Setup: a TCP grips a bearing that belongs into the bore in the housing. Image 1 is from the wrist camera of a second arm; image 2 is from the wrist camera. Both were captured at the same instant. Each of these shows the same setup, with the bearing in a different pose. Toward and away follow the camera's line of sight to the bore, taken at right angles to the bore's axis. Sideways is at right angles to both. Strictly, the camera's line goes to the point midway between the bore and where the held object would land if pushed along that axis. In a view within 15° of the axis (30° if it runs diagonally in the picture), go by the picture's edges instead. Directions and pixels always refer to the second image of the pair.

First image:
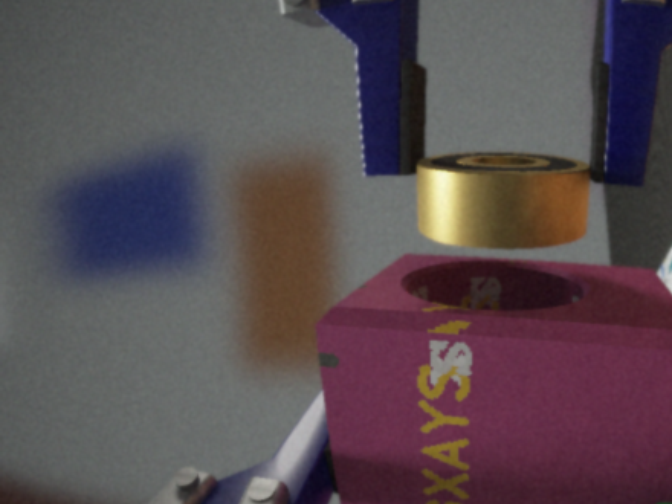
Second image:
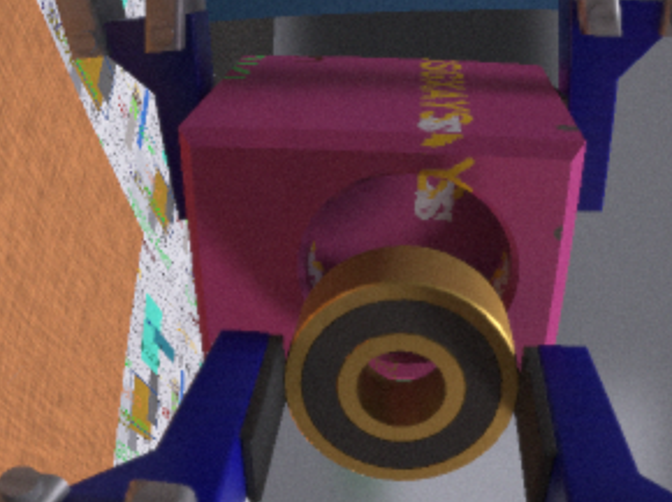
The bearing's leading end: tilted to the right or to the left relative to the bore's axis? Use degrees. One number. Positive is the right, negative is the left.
-0.2
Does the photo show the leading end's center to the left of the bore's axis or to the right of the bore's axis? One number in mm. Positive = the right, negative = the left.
-0.3
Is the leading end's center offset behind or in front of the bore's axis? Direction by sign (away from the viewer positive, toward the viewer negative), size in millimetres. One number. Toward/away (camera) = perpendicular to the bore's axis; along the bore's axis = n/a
6.9
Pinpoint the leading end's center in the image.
(403, 345)

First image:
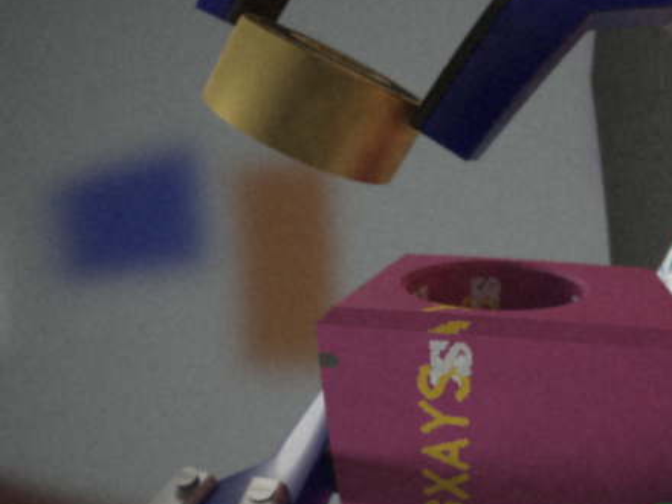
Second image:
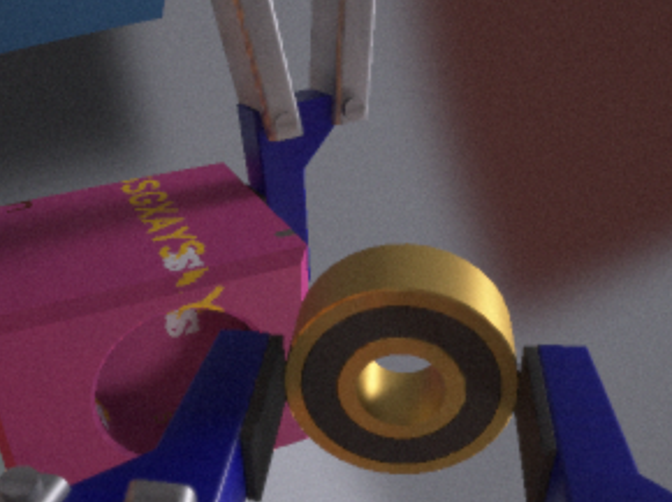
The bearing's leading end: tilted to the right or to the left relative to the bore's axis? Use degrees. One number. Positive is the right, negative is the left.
28.5
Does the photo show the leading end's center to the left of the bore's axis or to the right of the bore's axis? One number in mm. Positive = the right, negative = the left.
33.1
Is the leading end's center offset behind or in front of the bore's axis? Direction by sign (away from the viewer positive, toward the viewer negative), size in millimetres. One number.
-5.2
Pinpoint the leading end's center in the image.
(403, 339)

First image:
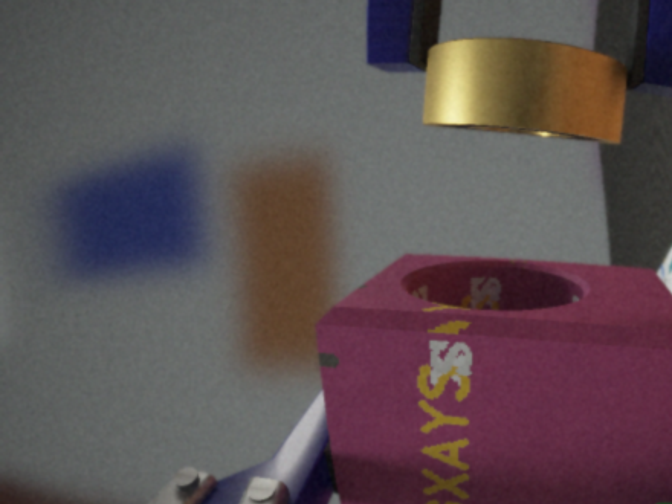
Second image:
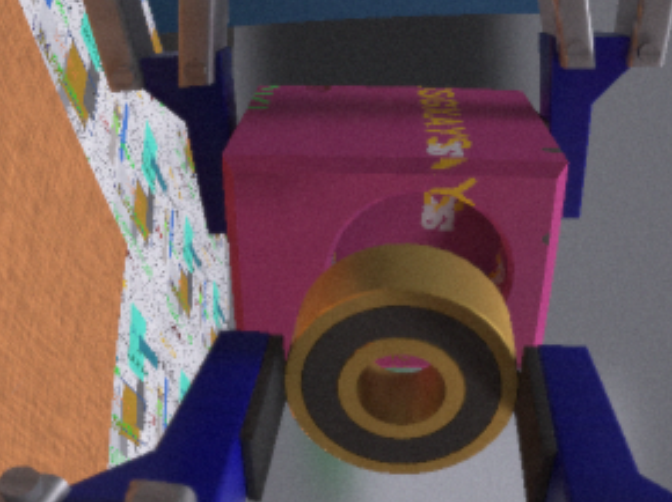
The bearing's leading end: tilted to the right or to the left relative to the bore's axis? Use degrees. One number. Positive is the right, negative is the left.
3.2
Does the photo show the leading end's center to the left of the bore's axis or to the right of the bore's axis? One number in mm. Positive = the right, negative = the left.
-3.4
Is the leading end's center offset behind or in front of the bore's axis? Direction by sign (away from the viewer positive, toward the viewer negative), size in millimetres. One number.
-4.8
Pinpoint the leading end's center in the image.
(403, 339)

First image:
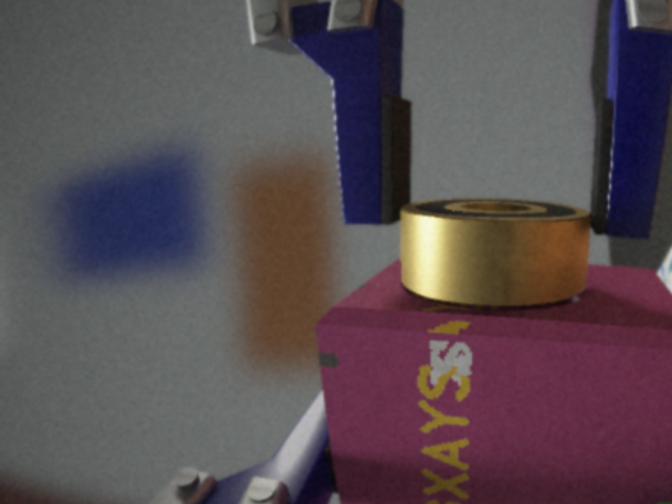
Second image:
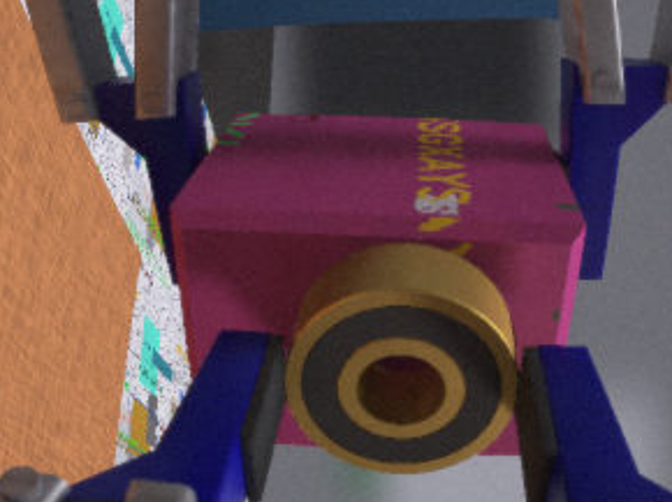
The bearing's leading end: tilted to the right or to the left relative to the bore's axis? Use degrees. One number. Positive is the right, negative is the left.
0.0
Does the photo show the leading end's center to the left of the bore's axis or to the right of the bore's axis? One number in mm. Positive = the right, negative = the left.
-0.2
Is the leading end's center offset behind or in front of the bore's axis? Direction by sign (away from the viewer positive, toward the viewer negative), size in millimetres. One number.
-3.8
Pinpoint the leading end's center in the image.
(403, 339)

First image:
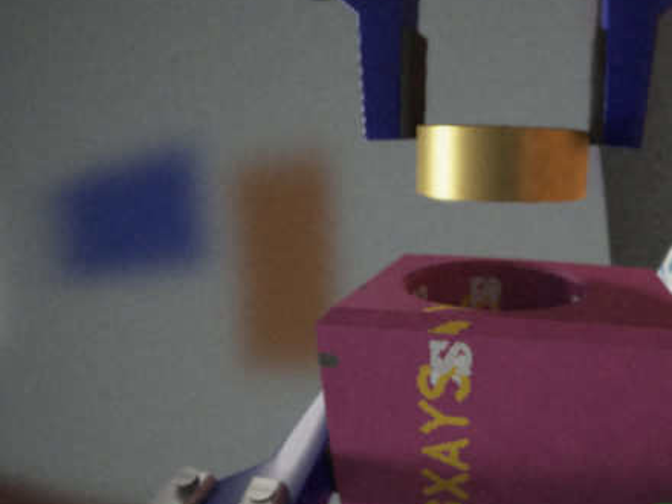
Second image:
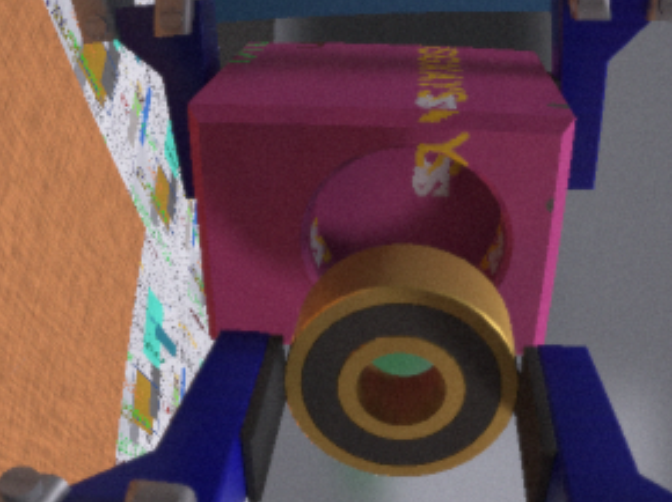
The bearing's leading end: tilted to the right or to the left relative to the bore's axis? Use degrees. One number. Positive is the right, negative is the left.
0.2
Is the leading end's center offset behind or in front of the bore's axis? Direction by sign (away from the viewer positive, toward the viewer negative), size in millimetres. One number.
7.9
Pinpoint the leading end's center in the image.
(403, 342)
